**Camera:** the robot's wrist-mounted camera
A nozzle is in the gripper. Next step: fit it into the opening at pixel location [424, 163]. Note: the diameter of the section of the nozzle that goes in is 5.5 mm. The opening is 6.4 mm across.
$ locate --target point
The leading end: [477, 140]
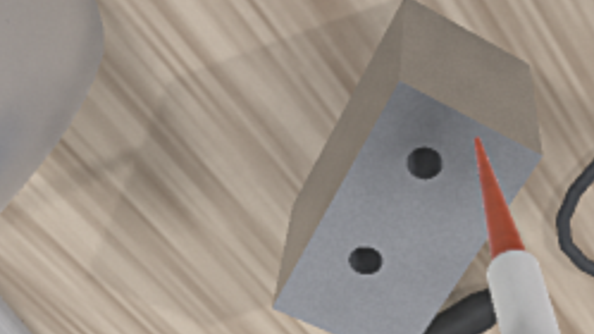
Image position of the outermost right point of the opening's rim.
[442, 163]
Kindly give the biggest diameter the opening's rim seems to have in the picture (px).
36
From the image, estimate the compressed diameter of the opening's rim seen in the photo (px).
32
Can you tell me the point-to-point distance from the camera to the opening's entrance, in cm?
19.7 cm
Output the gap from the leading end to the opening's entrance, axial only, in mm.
7.4
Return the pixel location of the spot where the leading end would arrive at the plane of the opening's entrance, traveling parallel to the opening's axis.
[476, 119]
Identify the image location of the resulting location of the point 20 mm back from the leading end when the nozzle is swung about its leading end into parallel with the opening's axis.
[480, 202]
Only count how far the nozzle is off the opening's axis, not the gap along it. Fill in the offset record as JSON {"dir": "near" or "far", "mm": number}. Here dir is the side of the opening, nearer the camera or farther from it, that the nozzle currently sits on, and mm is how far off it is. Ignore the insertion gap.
{"dir": "near", "mm": 8.4}
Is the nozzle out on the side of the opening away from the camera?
No
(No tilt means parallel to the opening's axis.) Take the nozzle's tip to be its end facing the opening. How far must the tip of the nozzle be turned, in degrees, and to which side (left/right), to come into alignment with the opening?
6 degrees, right
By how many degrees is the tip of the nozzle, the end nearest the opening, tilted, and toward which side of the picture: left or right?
6° to the left
